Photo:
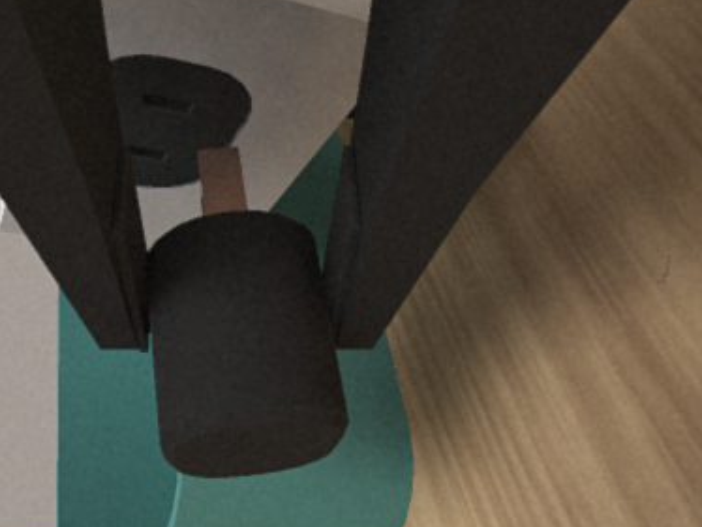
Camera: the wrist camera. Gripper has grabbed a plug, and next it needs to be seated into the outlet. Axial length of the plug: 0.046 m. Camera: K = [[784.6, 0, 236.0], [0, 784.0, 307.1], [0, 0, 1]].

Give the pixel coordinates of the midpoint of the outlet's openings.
(154, 130)

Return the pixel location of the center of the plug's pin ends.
(218, 173)

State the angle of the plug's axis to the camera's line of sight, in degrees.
55°

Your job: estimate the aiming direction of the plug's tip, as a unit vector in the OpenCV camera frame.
[-0.12, -0.90, 0.42]

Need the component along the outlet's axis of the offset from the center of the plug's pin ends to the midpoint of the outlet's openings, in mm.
4.6 mm

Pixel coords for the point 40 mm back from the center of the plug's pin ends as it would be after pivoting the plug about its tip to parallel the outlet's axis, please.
(234, 415)

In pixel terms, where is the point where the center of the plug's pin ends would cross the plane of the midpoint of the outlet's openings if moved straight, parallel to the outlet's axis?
(216, 150)

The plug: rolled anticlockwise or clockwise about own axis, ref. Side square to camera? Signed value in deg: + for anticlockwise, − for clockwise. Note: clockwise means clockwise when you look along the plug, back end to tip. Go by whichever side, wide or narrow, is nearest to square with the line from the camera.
-3

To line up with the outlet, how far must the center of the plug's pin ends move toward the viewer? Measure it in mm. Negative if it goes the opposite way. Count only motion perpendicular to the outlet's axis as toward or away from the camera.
5.6

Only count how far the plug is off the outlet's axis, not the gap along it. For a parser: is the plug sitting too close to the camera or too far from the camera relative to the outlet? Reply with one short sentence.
It is too far from the camera.

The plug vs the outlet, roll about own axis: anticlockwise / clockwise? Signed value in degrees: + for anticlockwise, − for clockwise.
22

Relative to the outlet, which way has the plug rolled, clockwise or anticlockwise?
Anticlockwise

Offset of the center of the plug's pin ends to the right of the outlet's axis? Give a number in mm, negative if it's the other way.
9.7

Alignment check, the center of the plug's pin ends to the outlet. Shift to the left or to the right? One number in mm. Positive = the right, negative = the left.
-9.7

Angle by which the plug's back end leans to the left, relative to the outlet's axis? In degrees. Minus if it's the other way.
-3

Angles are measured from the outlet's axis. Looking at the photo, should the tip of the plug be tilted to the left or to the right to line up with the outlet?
To the right.
